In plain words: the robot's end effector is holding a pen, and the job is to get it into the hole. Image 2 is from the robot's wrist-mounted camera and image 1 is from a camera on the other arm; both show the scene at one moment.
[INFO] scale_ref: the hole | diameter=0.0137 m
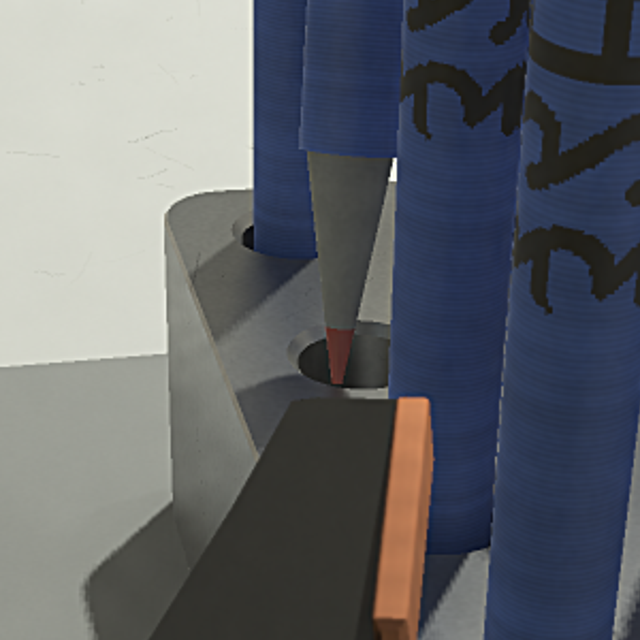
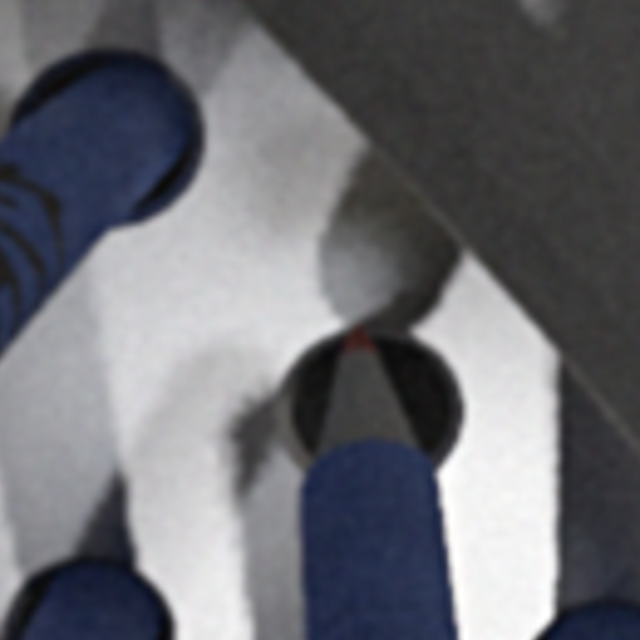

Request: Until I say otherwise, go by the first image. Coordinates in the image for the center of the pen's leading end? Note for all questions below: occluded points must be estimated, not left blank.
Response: (336, 383)

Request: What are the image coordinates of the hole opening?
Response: (359, 353)

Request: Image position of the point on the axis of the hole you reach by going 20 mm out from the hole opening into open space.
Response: (364, 189)

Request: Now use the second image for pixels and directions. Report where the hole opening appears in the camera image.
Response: (370, 413)

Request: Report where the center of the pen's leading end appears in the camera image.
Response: (356, 328)

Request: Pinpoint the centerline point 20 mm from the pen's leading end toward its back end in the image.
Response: (367, 459)

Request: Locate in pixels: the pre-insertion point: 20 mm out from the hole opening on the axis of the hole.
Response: (353, 484)

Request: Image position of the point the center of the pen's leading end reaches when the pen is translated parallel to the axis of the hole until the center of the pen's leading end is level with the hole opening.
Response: (356, 327)

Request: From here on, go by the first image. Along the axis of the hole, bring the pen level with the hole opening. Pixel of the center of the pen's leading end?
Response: (336, 385)

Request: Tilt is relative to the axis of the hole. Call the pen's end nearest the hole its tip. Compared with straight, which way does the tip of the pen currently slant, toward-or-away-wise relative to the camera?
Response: Toward the camera

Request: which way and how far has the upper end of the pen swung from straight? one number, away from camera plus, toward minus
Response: +18°

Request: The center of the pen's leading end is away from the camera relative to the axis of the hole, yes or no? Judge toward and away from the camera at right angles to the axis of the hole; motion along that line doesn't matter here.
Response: no

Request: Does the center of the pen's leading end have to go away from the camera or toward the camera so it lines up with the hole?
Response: away

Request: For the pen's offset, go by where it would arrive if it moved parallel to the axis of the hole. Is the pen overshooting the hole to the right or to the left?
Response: left

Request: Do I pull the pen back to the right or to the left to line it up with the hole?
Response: right

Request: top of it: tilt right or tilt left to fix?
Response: left

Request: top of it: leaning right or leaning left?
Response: right
